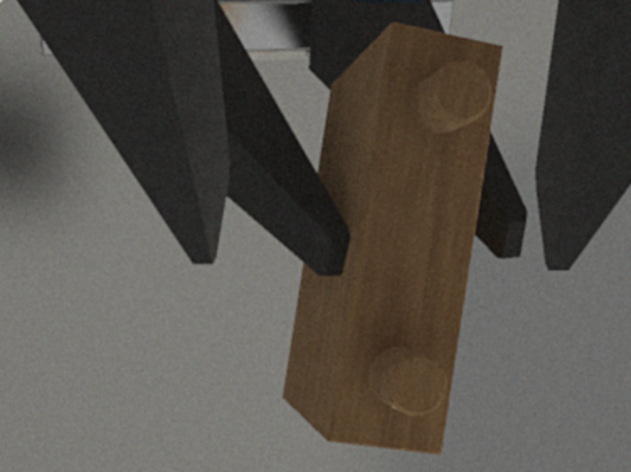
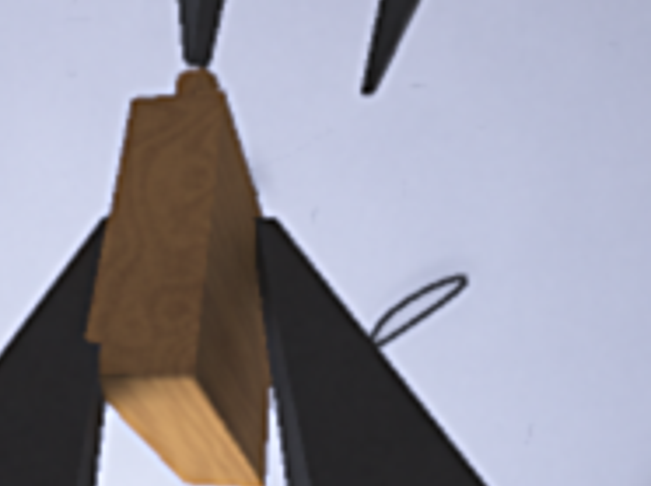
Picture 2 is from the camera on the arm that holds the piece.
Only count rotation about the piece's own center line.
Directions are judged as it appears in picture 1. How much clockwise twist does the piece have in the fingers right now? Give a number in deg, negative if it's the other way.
14
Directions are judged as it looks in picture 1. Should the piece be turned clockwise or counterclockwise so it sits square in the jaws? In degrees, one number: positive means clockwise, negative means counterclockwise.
-14
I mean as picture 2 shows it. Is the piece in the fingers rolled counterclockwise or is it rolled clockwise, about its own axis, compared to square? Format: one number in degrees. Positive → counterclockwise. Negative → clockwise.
14
